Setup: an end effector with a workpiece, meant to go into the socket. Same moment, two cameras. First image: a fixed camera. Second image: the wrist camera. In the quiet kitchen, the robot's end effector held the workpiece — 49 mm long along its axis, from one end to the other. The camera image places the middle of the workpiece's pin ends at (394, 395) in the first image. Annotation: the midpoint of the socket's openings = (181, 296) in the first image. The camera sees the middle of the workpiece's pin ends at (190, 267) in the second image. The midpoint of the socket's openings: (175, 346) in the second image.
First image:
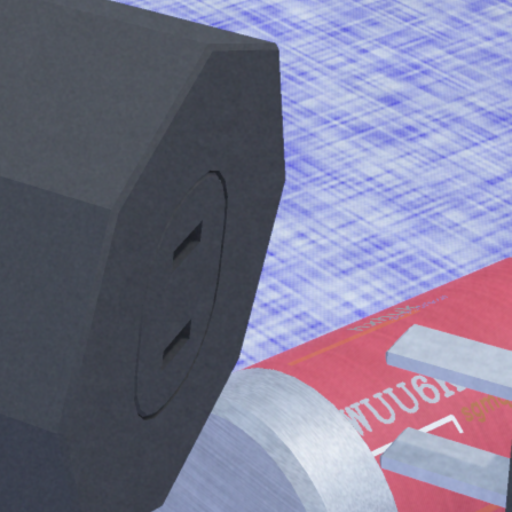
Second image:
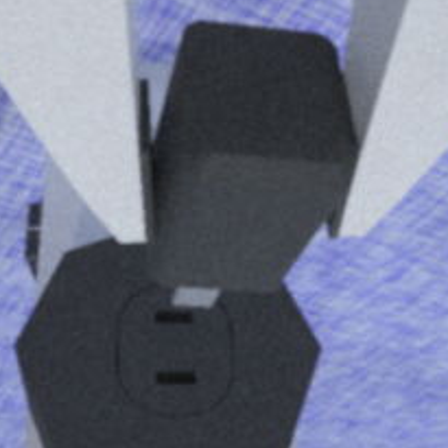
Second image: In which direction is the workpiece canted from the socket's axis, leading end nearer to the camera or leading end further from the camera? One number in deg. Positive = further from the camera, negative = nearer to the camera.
5
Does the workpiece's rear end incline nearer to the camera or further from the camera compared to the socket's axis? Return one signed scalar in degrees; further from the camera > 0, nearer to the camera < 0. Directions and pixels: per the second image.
-5
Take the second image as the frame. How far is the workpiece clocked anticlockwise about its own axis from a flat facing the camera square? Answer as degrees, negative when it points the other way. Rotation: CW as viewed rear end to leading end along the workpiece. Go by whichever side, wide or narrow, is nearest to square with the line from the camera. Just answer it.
23
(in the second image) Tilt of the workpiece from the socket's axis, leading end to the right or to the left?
Left
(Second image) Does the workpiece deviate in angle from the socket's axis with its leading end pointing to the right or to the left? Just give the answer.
Left
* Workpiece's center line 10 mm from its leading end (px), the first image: (485, 422)
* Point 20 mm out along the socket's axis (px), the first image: (358, 352)
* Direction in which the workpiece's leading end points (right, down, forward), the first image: [-0.81, -0.25, 0.54]
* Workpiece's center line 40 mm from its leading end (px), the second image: (251, 134)
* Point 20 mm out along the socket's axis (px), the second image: (182, 296)
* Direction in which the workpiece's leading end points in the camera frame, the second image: [-0.15, 0.44, 0.88]
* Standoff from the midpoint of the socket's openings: 0.025 m
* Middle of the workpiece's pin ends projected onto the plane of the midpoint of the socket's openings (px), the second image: (180, 332)
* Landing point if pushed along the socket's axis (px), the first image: (174, 324)
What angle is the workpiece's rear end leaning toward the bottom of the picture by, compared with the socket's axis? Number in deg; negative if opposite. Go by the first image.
-1
